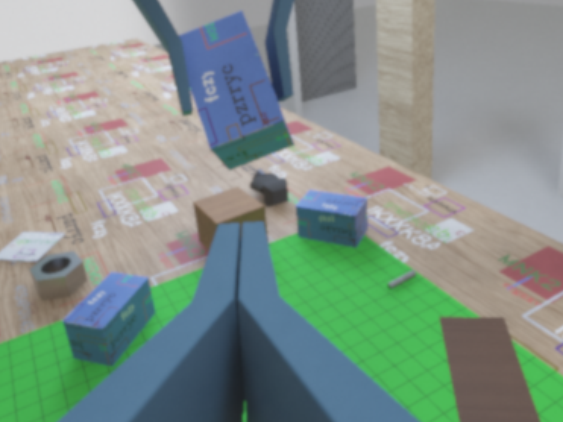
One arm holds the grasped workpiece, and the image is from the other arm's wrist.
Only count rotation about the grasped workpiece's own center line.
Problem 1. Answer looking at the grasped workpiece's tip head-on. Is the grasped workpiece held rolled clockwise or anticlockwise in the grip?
Anticlockwise
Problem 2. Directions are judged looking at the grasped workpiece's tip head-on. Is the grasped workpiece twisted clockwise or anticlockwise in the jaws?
Anticlockwise
